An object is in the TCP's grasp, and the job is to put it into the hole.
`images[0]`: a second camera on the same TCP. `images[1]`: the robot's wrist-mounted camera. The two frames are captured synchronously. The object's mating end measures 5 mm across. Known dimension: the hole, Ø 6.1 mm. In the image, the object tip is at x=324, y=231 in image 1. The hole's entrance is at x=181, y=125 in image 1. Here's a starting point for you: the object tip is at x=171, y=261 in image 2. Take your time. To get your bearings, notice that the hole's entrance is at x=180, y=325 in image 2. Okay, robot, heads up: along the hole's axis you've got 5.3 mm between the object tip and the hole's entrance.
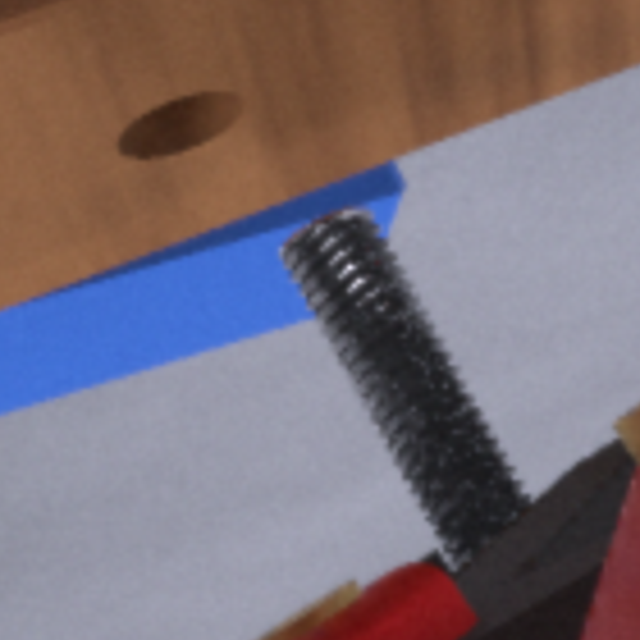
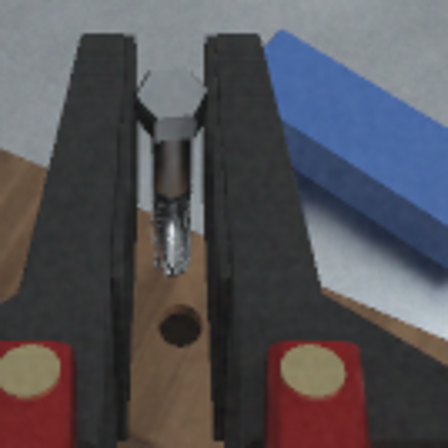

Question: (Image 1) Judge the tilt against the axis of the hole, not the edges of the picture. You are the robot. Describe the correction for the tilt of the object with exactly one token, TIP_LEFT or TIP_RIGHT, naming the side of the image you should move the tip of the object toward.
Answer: TIP_RIGHT
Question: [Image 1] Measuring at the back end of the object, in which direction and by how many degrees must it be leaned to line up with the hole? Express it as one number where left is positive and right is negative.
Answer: +3.3°
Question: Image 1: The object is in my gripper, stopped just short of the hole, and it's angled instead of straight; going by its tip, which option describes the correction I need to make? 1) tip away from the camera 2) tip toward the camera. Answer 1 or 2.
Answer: 1
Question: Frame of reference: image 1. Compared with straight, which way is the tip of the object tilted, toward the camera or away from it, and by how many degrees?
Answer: Toward the camera, 3.4°
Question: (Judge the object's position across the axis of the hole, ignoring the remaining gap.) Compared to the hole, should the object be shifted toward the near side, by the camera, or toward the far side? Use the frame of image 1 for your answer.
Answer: Toward the near side, 6 mm.
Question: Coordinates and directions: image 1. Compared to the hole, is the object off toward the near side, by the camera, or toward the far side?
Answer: Toward the far side, 6 mm.
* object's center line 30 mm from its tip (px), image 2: x=171, y=124
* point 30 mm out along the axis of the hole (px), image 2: x=190, y=218
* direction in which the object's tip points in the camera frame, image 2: [0.00, 0.68, 0.73]
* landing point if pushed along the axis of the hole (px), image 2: x=170, y=278
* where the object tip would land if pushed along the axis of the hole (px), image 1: x=279, y=137
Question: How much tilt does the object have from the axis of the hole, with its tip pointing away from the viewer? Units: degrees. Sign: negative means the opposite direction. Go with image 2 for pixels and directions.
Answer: -4.3
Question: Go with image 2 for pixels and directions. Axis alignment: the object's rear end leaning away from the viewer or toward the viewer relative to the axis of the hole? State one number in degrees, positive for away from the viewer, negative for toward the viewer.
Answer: +4.3
